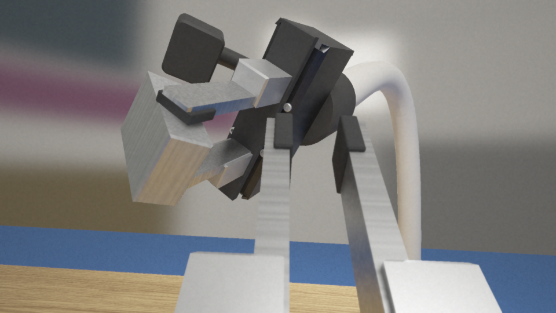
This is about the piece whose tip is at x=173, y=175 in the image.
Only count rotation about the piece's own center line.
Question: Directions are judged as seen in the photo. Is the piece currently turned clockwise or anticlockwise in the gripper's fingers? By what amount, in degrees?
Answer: Clockwise, 9°
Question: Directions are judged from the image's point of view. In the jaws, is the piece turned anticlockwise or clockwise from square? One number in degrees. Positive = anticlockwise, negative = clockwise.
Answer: -9
